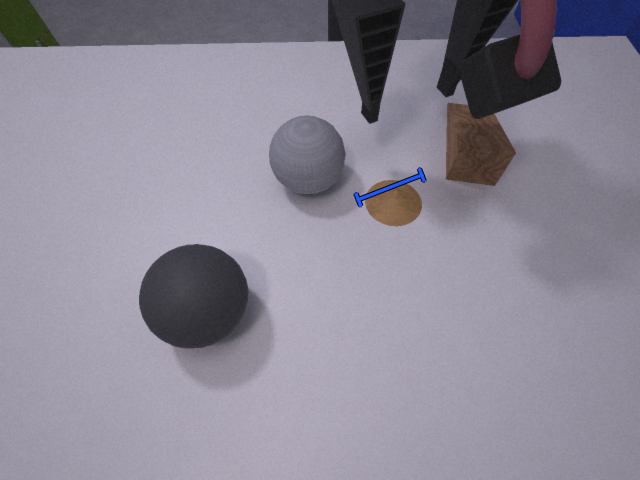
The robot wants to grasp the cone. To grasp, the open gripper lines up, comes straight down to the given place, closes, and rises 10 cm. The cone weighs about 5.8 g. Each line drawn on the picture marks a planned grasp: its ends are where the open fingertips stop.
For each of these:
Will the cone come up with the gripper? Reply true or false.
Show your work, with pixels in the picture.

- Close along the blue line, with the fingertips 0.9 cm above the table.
Open fingertips: (358, 199) and (421, 174)
Way in: clear.
The fingers overlap it by 0.4 cm from their tips.
They meet a corner or a slope.
That's too steep for friction to hold.
Answer: false
